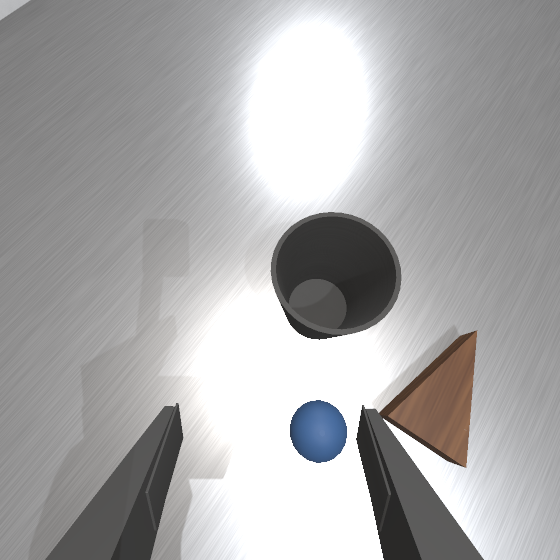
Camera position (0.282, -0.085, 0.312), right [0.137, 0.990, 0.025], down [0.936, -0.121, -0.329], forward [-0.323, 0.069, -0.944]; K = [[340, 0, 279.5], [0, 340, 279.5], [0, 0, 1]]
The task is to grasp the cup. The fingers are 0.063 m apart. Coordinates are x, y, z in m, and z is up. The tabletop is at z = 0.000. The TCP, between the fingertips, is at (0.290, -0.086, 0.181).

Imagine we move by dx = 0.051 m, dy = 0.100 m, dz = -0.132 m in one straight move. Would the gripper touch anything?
No

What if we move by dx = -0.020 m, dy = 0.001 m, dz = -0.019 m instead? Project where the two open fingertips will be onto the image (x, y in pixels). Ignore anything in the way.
(193, 367) and (341, 369)

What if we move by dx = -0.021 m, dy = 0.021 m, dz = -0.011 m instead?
(236, 355) and (390, 357)
